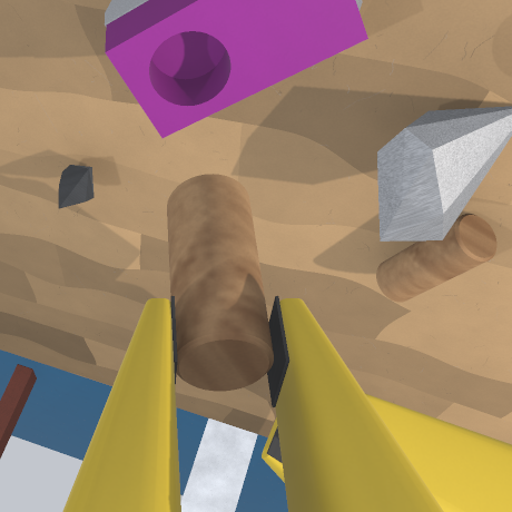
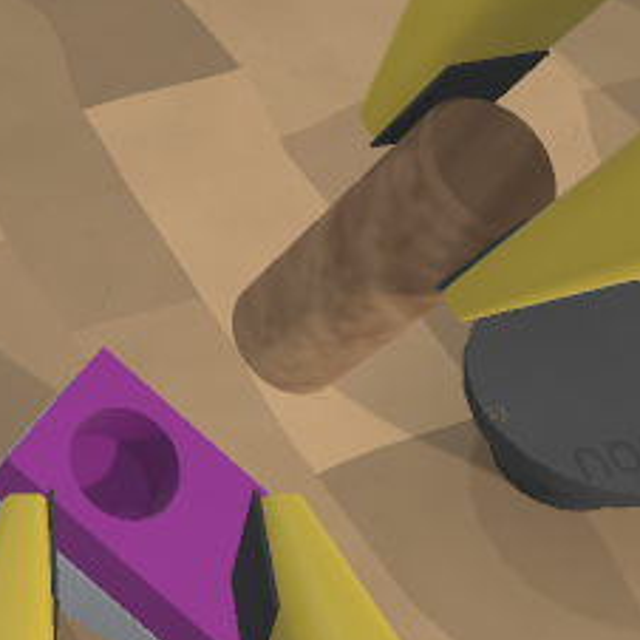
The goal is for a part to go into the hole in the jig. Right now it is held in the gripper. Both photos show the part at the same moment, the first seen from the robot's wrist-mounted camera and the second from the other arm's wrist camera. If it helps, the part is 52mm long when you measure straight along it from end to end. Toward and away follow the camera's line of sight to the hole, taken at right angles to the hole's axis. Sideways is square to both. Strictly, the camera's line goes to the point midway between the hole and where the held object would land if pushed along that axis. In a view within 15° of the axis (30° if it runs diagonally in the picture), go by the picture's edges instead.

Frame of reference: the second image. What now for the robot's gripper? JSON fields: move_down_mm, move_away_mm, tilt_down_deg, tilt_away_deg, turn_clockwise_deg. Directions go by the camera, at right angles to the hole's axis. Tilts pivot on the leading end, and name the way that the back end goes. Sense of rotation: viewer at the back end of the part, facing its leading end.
{"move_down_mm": -1.6, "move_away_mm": 0.0, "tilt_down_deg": 0, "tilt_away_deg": 0, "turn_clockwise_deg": 0}
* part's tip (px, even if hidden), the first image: (207, 203)
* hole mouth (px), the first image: (189, 70)
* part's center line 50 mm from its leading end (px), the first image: (223, 359)
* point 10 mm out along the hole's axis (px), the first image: (191, 88)
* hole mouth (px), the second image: (125, 463)
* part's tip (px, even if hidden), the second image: (285, 338)
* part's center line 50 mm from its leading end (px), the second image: (484, 171)
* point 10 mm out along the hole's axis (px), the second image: (145, 446)
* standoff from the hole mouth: 63.8 mm
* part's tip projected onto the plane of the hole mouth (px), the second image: (130, 468)
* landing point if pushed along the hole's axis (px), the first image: (194, 68)
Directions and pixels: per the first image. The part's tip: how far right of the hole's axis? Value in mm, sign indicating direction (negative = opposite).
1.6
